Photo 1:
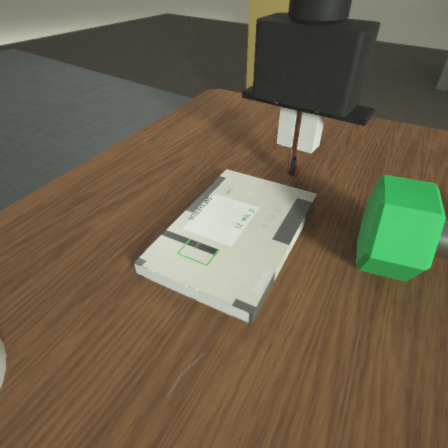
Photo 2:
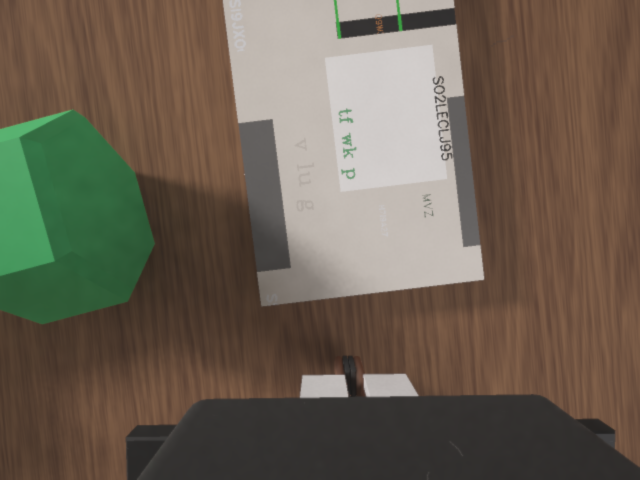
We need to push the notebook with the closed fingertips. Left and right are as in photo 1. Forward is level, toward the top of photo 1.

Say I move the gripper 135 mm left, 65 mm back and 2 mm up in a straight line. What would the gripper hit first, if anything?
The notebook
